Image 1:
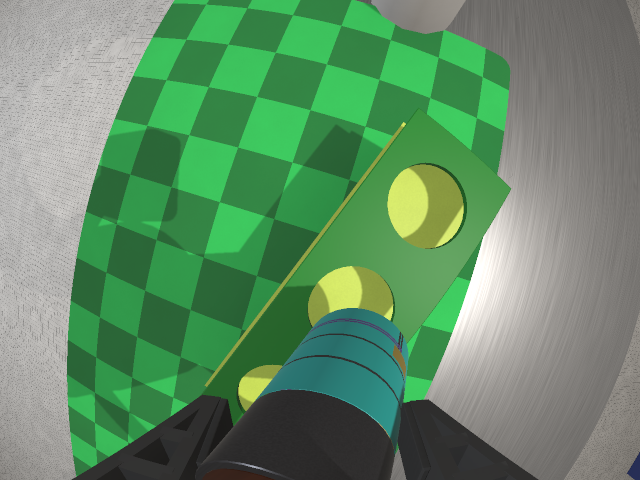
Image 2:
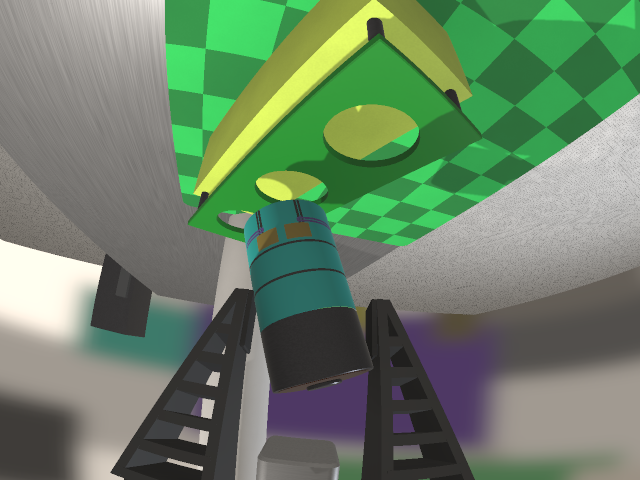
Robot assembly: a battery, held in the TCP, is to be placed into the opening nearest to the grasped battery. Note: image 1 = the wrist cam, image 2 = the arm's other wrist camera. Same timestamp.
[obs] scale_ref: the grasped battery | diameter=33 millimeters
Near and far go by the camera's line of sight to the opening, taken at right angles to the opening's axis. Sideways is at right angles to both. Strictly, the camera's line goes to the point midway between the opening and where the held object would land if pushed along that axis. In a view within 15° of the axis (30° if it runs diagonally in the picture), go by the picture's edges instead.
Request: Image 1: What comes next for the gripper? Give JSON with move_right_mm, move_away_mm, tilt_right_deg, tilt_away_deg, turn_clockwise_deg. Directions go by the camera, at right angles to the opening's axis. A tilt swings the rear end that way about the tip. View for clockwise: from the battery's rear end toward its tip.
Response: {"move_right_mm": 3.8, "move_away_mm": -8.7, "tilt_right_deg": 20, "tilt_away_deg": -3, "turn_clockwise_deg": 0}
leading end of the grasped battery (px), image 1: (356, 354)
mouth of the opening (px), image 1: (352, 310)
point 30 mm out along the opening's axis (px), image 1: (363, 335)
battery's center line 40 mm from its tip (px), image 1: (317, 445)
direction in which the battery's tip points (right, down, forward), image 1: [0.32, -0.17, 0.93]
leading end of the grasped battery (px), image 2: (285, 225)
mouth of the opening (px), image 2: (291, 191)
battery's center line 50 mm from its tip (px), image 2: (315, 351)
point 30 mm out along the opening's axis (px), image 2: (283, 254)
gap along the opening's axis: 21.2 mm
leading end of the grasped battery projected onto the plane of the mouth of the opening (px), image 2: (291, 180)
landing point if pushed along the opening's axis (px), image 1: (350, 333)
